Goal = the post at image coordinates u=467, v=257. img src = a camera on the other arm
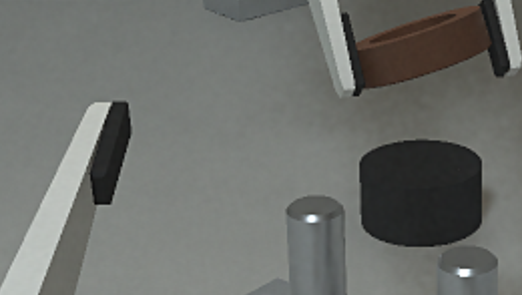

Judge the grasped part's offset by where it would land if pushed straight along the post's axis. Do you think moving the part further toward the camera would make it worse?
No
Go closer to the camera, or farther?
Closer.
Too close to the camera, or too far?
Too far.
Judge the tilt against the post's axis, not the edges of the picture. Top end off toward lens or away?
away
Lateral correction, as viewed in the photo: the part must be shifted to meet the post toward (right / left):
Right
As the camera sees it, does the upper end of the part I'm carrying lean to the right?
No
